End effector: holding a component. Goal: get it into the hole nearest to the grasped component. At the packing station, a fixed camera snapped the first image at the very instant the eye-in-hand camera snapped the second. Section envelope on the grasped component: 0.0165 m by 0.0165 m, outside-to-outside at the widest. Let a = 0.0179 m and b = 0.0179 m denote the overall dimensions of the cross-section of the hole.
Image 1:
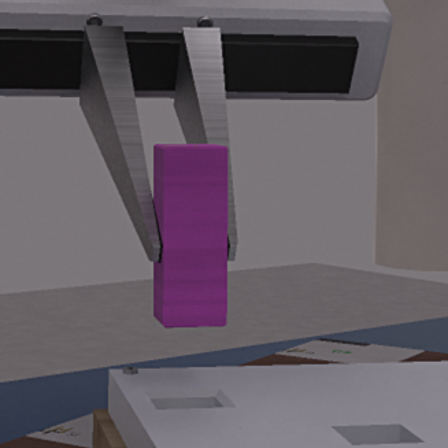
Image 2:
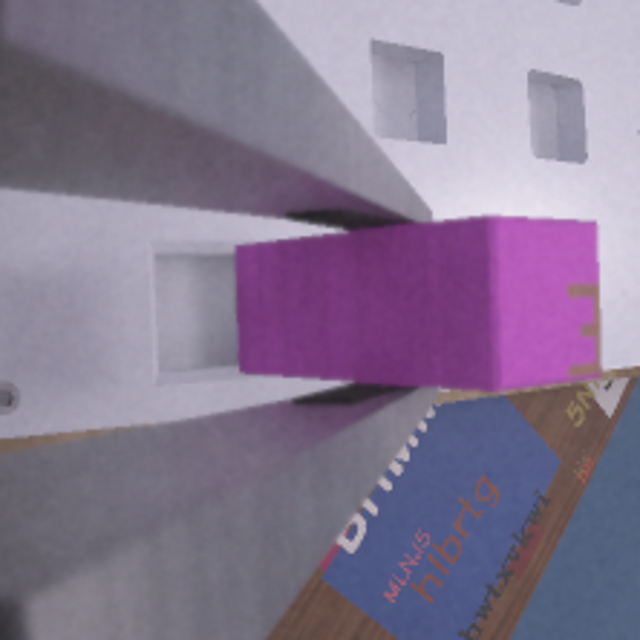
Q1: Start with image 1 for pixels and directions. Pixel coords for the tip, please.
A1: (189, 322)
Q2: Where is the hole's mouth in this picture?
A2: (188, 398)
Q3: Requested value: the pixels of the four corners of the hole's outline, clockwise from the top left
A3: (149, 392), (215, 390), (228, 405), (160, 407)
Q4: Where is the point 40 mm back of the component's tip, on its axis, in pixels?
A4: (190, 169)
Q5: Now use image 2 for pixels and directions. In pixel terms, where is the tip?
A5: (287, 307)
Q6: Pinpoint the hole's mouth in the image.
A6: (213, 310)
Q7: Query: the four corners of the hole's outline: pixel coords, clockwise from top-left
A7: (159, 251), (260, 251), (264, 365), (163, 373)
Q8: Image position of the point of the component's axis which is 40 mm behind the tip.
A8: (507, 302)
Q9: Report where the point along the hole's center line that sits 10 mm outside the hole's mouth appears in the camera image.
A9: (248, 309)
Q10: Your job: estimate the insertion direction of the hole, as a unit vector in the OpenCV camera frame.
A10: [-0.65, 0.02, 0.76]
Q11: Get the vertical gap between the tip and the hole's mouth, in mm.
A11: 20.4 mm
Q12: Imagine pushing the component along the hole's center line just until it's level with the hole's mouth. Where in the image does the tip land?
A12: (210, 310)
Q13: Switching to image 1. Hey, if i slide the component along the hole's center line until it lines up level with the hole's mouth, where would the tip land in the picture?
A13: (188, 398)
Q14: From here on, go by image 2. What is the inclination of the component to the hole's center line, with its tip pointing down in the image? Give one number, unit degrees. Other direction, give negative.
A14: -0.5
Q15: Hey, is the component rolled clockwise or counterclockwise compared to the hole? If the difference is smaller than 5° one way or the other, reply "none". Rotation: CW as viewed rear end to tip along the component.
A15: none
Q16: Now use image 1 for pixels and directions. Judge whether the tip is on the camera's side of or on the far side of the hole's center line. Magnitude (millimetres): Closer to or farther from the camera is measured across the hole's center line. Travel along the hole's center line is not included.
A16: Far side, 0.4 mm
